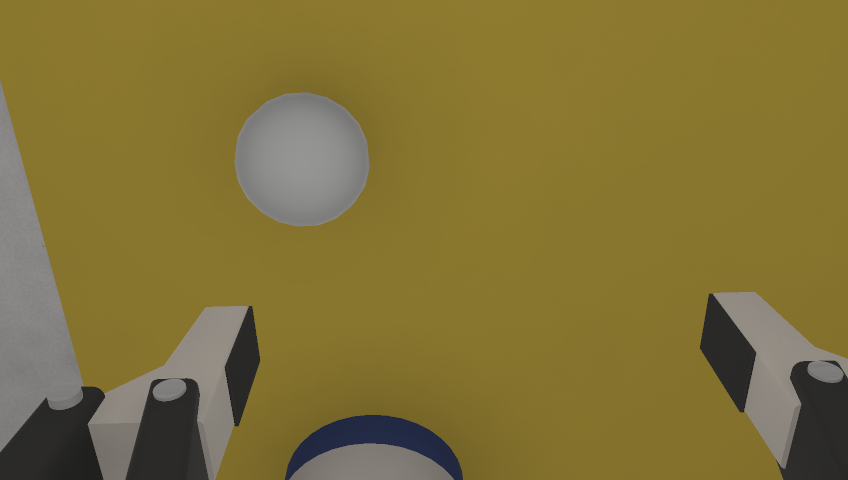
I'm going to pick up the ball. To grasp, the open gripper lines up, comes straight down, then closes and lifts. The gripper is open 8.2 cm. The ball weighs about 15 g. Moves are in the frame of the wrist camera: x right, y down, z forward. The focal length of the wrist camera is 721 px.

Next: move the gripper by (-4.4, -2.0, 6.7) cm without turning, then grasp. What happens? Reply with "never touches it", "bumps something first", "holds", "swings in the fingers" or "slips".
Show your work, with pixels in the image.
Open fingertips: (154, 228) and (450, 219)
Their height above the table: 2.4 cm
Way in: clear.
The fingers overlap it by 0.9 cm from their tips.
They meet a corner or a slope.
That's too steep for friction to hold.
Answer: slips

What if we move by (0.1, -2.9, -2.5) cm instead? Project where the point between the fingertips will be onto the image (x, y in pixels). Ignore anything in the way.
(502, 151)

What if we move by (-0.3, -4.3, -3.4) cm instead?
(475, 39)

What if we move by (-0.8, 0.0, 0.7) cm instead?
(434, 322)

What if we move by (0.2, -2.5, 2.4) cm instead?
(478, 197)

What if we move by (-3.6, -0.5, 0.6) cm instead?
(290, 297)

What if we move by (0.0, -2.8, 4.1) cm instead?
(466, 189)
